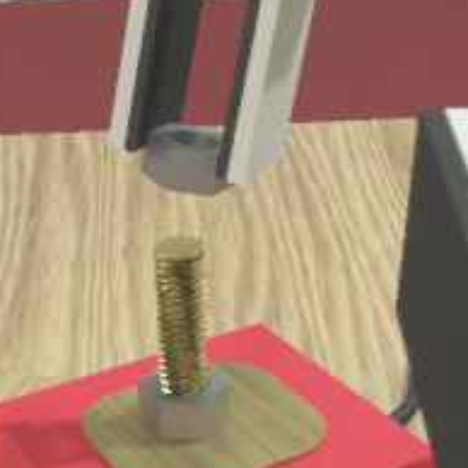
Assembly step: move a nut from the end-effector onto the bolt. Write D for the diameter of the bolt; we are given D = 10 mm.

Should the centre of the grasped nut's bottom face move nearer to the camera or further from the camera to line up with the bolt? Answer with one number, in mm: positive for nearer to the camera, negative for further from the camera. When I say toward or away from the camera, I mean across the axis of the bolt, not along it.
7

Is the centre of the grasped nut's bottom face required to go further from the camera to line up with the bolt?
No

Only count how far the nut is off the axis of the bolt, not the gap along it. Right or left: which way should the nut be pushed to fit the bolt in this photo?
It should be pushed to the left.

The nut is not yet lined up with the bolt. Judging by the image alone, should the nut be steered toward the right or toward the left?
Toward the left

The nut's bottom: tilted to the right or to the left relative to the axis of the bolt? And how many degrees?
Left, 11.6°

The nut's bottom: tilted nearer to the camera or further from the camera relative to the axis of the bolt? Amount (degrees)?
Nearer, 2.8°

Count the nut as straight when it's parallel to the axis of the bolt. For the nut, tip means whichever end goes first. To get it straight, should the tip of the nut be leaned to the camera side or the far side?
Lean it 2.8° to the far side.

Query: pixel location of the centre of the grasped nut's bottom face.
(187, 180)

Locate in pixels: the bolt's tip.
(178, 245)

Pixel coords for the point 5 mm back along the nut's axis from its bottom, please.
(191, 156)

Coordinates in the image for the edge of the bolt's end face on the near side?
(178, 255)

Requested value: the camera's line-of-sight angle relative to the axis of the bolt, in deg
65.3°

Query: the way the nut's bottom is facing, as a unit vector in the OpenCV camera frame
[-0.17, 0.93, 0.34]

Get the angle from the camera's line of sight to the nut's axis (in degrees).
71.4°

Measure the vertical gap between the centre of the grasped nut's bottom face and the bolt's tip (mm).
11 mm

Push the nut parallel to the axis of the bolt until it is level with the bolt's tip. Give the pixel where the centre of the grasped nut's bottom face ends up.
(188, 230)

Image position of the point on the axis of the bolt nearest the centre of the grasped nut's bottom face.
(176, 193)

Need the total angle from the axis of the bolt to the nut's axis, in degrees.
11.9°
